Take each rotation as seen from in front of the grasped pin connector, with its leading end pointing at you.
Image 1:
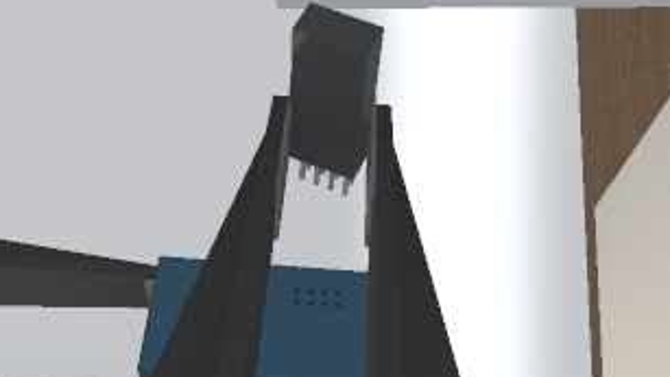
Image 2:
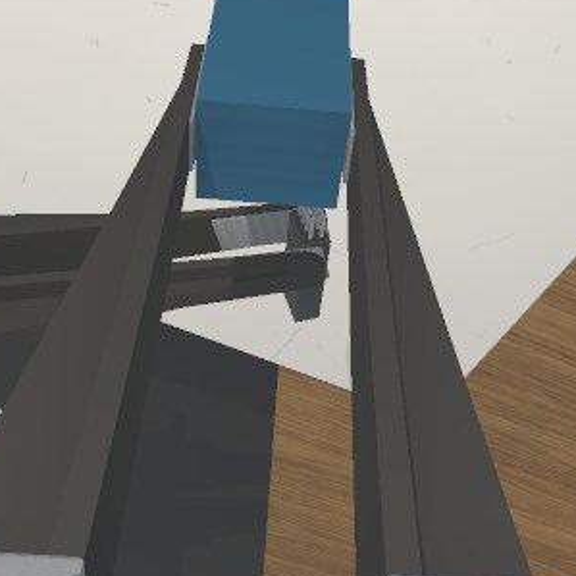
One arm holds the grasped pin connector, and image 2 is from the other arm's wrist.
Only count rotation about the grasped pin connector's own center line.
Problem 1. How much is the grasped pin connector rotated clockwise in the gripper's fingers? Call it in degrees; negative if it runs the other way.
-20

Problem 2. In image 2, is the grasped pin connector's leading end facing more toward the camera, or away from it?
Toward

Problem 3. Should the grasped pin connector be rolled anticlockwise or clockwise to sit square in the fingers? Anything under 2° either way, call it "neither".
Clockwise
